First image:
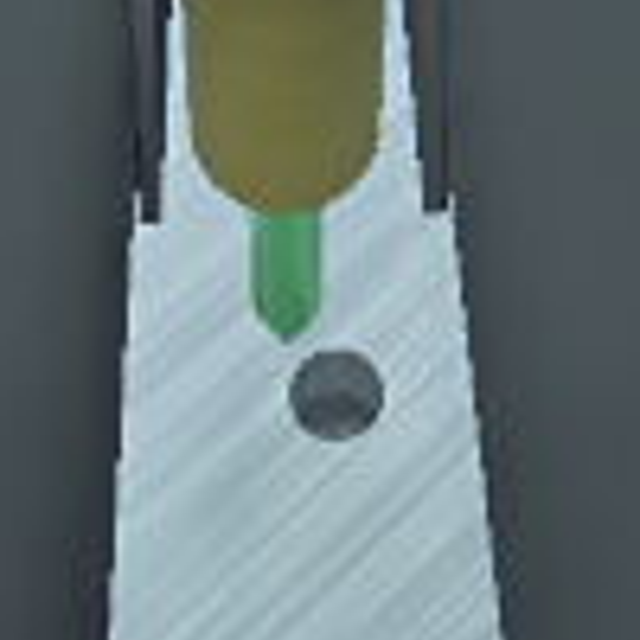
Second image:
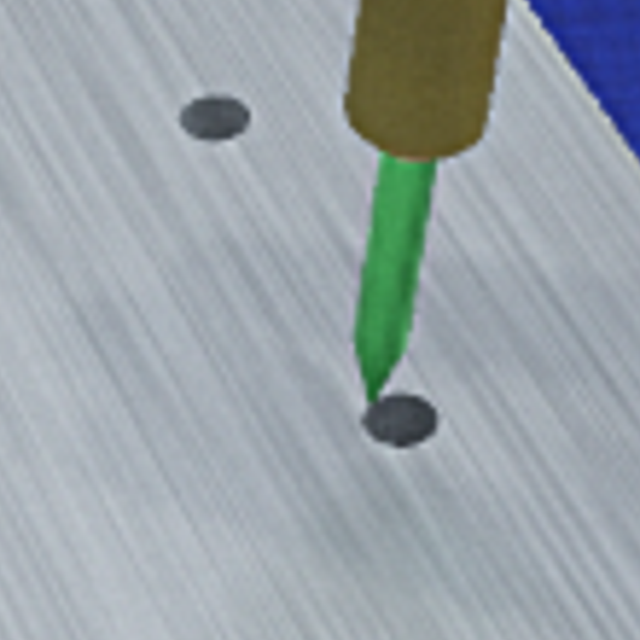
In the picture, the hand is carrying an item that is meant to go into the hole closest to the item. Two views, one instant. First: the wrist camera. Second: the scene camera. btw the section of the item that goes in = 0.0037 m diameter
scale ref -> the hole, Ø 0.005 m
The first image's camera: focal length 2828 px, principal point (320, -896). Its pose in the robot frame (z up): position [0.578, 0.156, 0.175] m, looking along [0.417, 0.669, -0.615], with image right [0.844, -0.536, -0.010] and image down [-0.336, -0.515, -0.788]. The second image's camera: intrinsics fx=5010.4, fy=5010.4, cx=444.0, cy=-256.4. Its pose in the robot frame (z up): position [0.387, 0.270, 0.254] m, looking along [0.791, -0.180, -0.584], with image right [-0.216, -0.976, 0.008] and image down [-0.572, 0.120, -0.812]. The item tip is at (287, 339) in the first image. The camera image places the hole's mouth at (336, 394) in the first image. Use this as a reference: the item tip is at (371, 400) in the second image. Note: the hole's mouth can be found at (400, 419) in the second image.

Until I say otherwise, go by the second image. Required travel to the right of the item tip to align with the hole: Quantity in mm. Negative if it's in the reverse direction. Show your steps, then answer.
Leading end at (371, 400), hole at (400, 419)
Gap along the axis ≈ 3.5 mm
Pushed straight in, it lands at (371, 441)
Its miss has a component of 29.6 px to the left
Scale that way ≈ 15.62 px/mm
Offset = 29.6 / 15.62 = 1.9 mm
=> 1.9
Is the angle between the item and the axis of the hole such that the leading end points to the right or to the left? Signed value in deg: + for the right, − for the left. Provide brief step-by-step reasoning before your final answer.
Leading end at (371, 400)
30 mm back along its center line: (426, 44)
If it were straight, that would be at (370, 32)
The difference has a component of 55.7 px to the right
At about 16.69 px/mm, that's 55.7 / 16.69 = 3.3 mm
Its top leans asin(3.3 / 30) = 6° that way, so its leading end points to the left
=> -6
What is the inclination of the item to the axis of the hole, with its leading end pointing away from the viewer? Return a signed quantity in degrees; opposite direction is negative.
2
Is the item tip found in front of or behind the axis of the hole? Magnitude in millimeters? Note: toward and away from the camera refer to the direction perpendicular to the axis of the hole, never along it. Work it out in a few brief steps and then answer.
The second image: leading end at (371, 400), hole at (400, 419)
The first image: leading end at (287, 339), hole at (336, 394)
Let g be the gap along the axis, d the offset away from the second image's camera, and s the offset to the right in the second image
s ≈ -1.9 mm
In the second image it looks 1.2 mm out along the axis: 0.73 g + 0.69 d = 1.2
In the first image it looks -2.5 mm across the axis (right is positive): 0.94 d + 0.34 s = -2.5
Solving: g = 3.5 mm, d = -2.0 mm
=> 2.0 mm in front
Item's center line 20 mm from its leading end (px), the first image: (285, 165)
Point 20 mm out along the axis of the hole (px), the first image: (333, 182)
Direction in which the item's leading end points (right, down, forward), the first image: [0.00, 0.71, 0.70]
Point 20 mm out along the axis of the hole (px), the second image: (401, 183)
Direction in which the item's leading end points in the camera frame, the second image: [-0.12, 0.79, 0.60]
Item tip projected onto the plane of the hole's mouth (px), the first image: (288, 374)
